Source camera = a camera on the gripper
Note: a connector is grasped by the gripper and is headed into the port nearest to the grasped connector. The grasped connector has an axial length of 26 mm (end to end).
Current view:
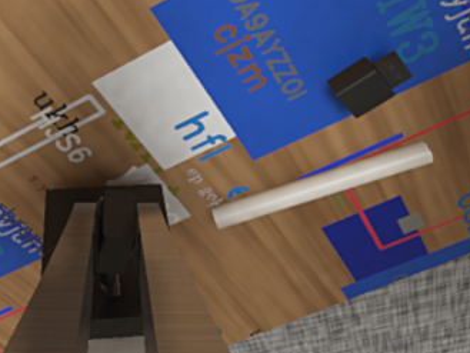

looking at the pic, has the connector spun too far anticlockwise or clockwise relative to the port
clockwise

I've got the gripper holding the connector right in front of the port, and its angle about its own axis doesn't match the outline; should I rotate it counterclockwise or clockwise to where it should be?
Rotate it 4° counterclockwise.

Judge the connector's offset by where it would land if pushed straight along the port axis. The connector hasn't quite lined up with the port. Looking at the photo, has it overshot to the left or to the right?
It has overshot to the left.

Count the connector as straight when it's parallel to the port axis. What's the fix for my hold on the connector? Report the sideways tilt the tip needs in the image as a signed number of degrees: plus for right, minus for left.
9°
